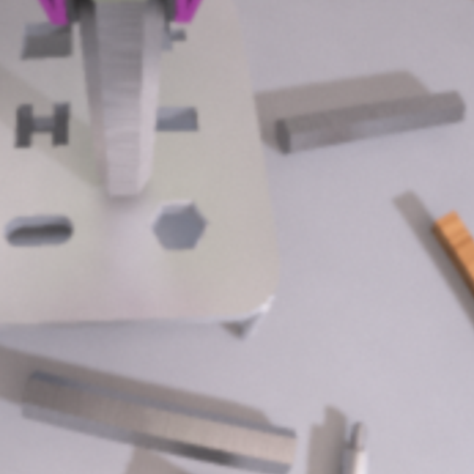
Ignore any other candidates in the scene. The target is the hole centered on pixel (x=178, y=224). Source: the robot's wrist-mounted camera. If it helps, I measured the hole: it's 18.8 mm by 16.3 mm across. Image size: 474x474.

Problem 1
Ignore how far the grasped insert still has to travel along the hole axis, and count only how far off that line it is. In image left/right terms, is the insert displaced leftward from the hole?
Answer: Yes
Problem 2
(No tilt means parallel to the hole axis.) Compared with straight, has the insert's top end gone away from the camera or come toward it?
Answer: Toward
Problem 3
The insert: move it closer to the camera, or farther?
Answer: Closer
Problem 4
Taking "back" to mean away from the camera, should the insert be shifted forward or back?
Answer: forward
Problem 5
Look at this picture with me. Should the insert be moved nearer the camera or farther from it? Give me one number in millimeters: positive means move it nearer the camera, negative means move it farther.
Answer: +15.7 mm
